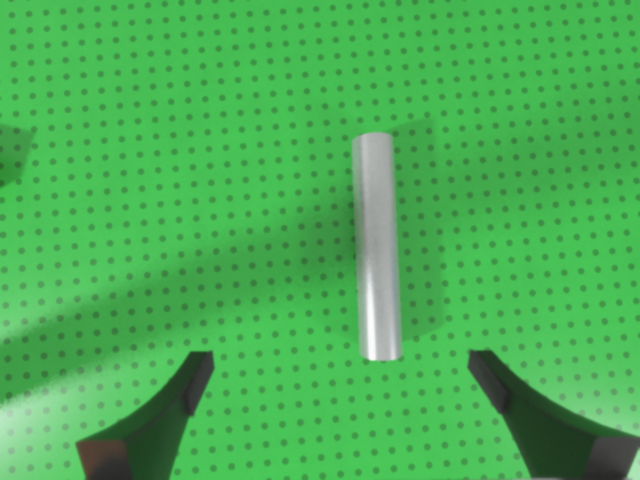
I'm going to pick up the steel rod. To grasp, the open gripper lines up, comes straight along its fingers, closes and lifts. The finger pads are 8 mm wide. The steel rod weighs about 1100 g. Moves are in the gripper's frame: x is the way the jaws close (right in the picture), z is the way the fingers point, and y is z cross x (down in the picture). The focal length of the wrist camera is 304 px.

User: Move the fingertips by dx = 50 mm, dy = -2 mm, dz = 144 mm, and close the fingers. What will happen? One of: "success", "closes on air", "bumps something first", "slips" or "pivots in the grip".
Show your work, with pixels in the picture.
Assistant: Open fingertips: (330, 241) and (445, 241)
Their height above the table: 7 mm
Way in: clear.
The fingers overlap it by 29 mm from their tips.
Width at the pads: 33 mm
Once gripped, the pads press on it head-on.
Weight: about 1100 g
Center of mass: (376, 245)
The pads can hold that.
Answer: success
